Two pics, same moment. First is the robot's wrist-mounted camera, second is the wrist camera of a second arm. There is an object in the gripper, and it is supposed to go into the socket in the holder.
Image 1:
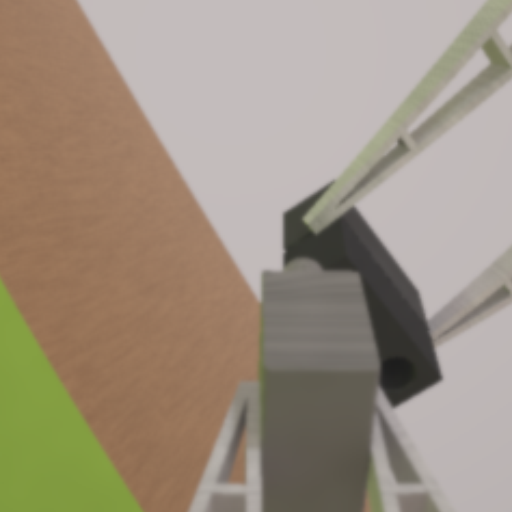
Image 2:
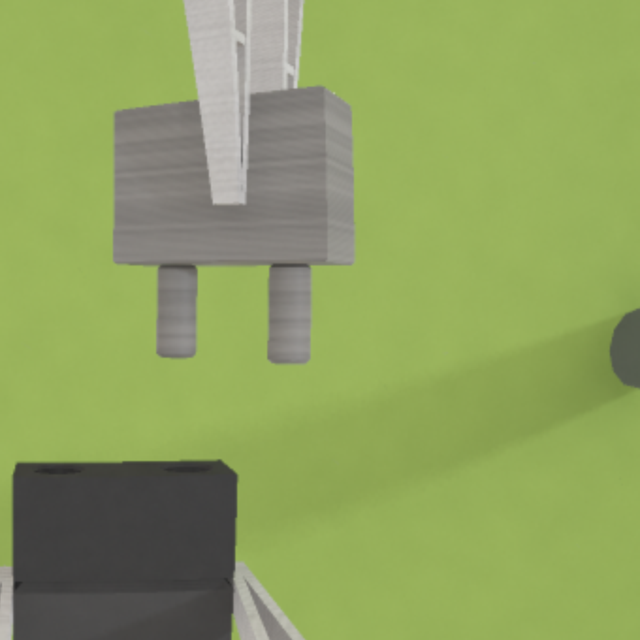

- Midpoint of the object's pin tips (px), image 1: [299, 330]
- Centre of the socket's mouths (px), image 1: [366, 339]
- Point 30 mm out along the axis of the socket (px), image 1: [382, 440]
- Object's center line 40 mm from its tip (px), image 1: [312, 487]
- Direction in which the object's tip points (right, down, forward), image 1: [0.02, -0.22, 0.98]
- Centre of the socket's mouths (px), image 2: [122, 468]
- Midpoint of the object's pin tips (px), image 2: [230, 360]
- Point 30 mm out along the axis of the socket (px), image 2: [122, 273]
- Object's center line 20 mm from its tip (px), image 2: [232, 233]
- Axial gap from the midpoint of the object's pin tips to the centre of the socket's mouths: 16 mm
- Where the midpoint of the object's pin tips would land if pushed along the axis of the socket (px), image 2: [229, 462]
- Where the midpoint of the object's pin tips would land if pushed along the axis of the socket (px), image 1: [297, 281]
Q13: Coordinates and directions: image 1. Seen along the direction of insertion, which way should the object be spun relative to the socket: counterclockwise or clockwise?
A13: It should be spun counterclockwise.
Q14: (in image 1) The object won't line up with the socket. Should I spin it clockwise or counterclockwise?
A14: Spin it 37° counterclockwise.
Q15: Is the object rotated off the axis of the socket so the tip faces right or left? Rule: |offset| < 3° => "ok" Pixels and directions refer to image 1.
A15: ok
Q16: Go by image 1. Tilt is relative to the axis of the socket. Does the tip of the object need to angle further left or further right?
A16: Further right
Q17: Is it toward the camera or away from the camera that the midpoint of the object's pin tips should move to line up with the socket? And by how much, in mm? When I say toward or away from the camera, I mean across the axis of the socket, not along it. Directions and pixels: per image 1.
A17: Away, 14 mm
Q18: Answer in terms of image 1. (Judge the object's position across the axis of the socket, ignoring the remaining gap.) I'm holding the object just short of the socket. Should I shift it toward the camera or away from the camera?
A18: I should shift it away from the camera.
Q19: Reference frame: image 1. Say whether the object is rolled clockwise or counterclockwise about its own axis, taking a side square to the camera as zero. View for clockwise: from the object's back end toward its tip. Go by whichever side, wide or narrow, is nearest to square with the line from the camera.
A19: Clockwise
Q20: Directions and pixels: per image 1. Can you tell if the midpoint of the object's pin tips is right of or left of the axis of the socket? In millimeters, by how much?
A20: Left, 11 mm
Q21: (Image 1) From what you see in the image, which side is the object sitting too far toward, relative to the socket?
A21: The left
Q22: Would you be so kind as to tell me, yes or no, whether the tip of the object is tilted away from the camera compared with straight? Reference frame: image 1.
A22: Yes
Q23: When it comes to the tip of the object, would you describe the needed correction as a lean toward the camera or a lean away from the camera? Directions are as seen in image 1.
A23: Toward
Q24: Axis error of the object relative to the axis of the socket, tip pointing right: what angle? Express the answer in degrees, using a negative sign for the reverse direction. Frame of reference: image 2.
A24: -1
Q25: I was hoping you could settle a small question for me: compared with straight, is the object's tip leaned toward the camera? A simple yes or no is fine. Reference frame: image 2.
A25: No
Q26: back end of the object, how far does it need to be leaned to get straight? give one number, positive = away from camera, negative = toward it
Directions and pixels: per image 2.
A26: +2°
